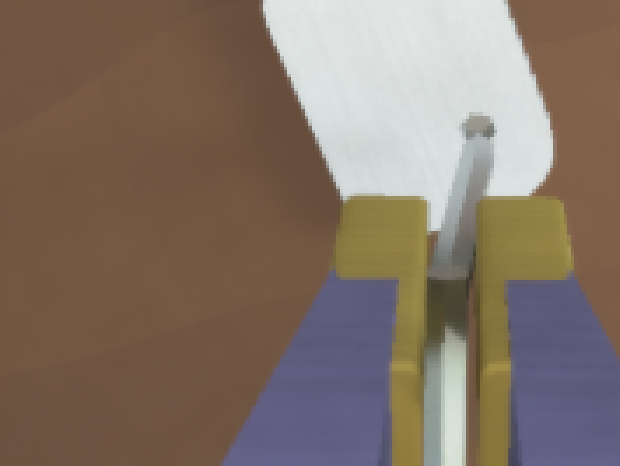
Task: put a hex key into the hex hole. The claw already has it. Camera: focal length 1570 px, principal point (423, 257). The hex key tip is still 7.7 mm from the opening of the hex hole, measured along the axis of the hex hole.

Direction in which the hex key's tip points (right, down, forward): [0.09, -0.33, 0.94]
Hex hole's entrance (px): (478, 129)
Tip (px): (479, 150)
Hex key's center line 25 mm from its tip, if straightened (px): (483, 230)
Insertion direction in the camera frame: [0.01, -0.40, 0.92]
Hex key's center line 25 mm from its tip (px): (465, 212)
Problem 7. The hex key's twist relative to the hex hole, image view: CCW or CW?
CW
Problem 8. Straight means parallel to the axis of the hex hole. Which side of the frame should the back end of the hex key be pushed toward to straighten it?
Right
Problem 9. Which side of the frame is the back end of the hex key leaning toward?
Left
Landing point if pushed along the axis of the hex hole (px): (478, 129)
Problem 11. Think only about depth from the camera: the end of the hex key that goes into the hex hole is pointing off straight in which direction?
Away from the camera
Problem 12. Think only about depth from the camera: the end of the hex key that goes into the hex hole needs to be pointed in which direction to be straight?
Toward the camera
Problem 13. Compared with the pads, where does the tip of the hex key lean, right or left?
Right
